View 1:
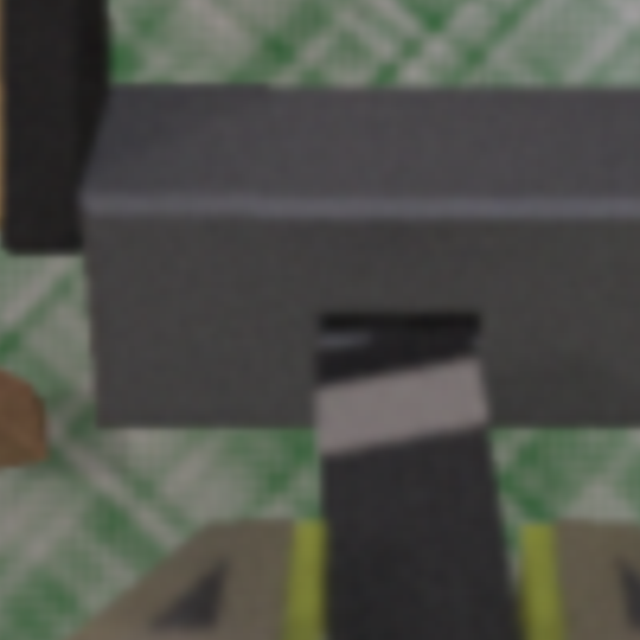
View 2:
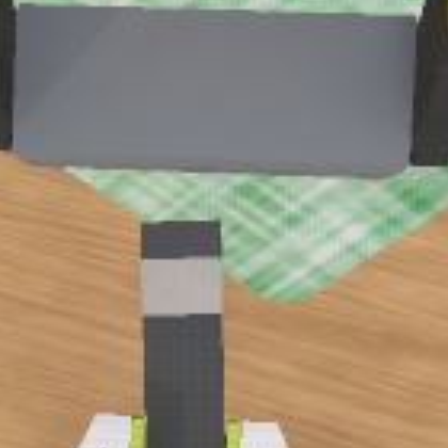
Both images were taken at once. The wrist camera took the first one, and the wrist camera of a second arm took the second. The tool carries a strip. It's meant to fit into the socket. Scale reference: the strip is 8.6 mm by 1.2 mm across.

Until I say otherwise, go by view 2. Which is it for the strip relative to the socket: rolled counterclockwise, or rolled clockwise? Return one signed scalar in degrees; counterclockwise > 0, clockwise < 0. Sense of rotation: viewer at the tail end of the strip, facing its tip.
10.8
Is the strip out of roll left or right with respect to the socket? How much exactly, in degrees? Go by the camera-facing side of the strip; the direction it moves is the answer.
10.8 deg left
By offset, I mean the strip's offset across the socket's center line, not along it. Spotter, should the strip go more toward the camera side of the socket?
No
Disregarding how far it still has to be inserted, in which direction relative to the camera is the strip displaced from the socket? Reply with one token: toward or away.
toward
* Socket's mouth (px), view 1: x=400, y=328
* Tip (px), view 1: x=394, y=345
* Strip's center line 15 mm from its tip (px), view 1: x=410, y=503
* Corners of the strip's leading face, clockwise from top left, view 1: x=314, y=351, x=470, y=320, x=474, y=339, x=319, y=369
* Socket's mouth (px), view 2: x=185, y=169
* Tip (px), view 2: x=180, y=221
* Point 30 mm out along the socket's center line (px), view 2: x=173, y=443
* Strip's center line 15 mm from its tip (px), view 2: x=183, y=360
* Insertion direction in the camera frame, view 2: [0.04, -1.00, -0.08]
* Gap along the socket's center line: 5.6 mm
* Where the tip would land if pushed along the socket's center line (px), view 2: x=182, y=168
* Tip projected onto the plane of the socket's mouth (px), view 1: x=396, y=293
